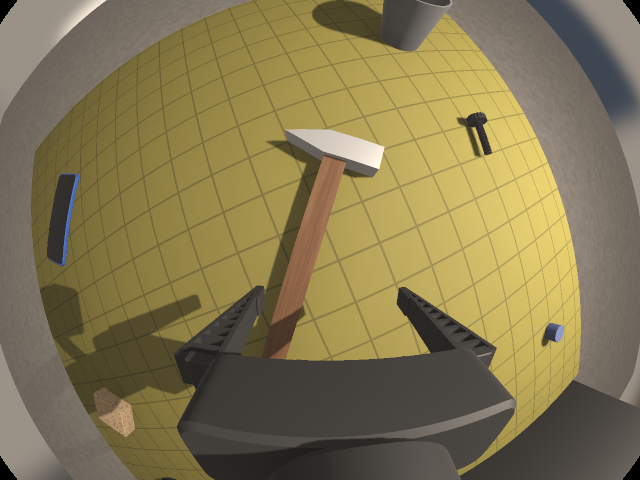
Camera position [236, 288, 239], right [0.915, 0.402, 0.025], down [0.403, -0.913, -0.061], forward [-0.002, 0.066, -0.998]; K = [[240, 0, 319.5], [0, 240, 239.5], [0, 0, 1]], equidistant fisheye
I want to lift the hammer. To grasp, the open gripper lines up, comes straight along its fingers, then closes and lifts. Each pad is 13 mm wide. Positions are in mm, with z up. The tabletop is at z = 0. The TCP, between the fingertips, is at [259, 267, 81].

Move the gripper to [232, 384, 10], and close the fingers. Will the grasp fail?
No

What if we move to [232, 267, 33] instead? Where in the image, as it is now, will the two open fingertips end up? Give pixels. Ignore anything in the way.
[249, 273] and [352, 275]

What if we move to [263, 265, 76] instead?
[270, 299] and [398, 300]
